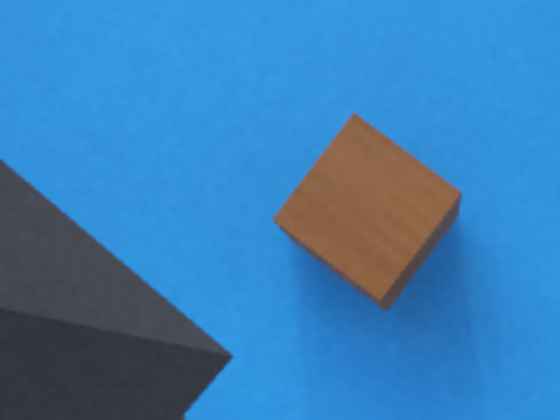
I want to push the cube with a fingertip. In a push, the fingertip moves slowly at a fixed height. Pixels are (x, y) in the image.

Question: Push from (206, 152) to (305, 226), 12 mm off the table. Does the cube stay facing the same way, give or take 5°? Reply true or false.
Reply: false
